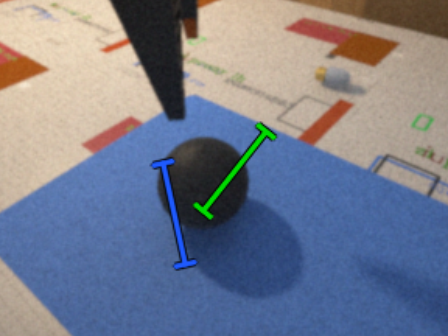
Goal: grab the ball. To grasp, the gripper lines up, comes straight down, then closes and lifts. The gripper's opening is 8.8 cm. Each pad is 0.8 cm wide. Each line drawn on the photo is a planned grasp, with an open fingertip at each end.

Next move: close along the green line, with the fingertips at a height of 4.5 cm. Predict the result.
It slips out as the fingers close.
